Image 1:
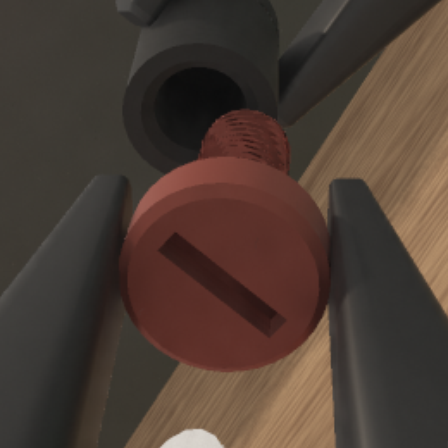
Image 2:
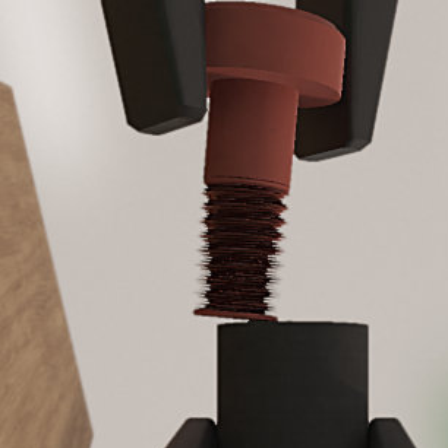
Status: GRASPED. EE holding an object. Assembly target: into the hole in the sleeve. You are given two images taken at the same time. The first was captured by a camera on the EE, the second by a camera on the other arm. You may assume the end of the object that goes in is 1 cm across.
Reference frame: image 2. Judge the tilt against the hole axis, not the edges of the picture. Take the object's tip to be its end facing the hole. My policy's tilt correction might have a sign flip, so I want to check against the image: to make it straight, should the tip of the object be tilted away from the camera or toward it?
The tip should be tilted toward the camera.

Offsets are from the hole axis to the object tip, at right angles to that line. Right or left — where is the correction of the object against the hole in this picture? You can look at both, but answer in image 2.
Right

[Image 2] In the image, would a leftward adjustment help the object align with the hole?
No

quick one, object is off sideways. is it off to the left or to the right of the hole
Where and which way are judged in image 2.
to the left

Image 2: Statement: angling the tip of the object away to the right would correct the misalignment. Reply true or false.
true
